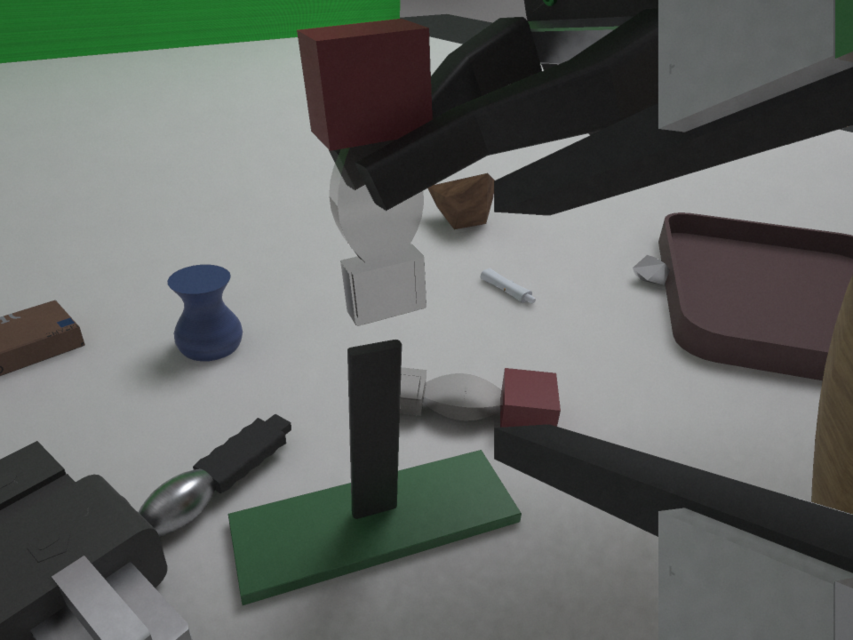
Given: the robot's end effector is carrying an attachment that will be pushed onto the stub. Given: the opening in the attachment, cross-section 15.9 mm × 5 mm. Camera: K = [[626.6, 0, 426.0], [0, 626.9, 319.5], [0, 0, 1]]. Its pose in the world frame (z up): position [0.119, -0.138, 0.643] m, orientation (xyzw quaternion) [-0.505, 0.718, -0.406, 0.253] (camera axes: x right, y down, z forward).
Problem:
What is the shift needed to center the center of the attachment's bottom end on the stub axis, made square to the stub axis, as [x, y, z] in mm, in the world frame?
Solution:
[0.3, 3.1, 0.0]
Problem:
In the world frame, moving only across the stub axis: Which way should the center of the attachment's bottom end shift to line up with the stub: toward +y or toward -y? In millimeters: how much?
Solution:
3 mm +y
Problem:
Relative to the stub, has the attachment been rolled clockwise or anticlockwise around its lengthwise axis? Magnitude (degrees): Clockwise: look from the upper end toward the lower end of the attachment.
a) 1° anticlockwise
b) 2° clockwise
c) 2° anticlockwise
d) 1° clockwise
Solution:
c
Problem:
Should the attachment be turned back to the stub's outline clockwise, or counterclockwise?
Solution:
clockwise
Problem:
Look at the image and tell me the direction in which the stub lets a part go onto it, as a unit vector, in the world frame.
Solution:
[0.00, 0.00, -1.00]
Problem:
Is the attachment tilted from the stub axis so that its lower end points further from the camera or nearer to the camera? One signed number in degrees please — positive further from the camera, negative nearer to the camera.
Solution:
0
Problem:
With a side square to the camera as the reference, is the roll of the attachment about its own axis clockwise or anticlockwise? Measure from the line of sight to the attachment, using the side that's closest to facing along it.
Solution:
Anticlockwise
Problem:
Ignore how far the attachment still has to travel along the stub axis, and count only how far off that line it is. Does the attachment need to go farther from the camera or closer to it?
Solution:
Closer to the camera, by 1 mm.
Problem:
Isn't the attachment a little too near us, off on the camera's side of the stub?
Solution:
No
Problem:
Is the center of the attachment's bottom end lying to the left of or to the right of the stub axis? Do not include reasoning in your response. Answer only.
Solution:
Right
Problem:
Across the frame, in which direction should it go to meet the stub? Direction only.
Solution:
left
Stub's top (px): (374,347)
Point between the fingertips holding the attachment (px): (355,177)
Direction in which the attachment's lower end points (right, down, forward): [0.04, 0.83, 0.55]
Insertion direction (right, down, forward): [-0.05, 0.84, 0.54]
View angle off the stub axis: 55°
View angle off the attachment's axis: 58°
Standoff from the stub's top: 11 mm
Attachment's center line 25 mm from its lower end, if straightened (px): (388,219)
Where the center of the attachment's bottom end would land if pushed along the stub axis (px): (386,345)
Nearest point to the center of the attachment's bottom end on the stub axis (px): (375,311)
